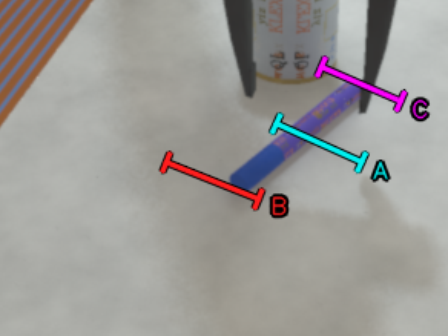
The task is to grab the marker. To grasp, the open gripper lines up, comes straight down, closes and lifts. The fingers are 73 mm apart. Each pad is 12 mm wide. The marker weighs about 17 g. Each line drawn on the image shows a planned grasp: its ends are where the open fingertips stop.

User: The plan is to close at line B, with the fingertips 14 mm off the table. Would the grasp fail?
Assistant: Yes.
